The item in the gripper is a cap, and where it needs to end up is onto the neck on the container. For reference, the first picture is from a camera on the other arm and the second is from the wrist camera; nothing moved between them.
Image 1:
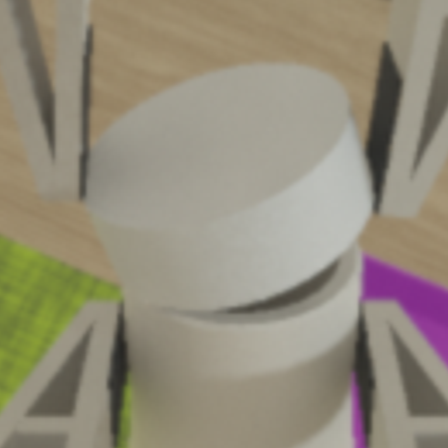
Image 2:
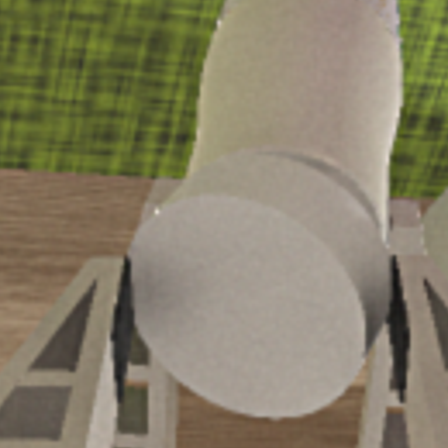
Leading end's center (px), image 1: x=241, y=219
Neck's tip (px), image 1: x=241, y=251
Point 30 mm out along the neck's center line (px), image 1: x=241, y=24
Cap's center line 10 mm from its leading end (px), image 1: x=216, y=151
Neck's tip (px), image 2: x=278, y=244
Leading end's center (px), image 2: x=275, y=264
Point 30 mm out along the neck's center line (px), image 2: x=257, y=381
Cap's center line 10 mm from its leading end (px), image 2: x=246, y=304
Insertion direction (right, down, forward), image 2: [0.10, -0.51, 0.85]
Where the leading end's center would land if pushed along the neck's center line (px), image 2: x=278, y=246
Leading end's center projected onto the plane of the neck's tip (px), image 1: x=241, y=252
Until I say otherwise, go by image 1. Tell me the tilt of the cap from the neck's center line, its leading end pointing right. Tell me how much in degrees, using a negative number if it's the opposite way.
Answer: +17.0
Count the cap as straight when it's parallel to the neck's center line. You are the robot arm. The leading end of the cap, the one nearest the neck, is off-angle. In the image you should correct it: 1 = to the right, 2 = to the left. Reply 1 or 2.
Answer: 2
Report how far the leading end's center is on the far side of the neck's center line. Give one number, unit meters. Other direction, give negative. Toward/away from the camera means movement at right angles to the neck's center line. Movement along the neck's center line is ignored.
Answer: -0.0002
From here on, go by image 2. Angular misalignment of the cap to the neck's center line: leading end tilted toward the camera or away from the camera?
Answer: Toward
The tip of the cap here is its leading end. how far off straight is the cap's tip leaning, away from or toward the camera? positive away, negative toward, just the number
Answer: -2.6°
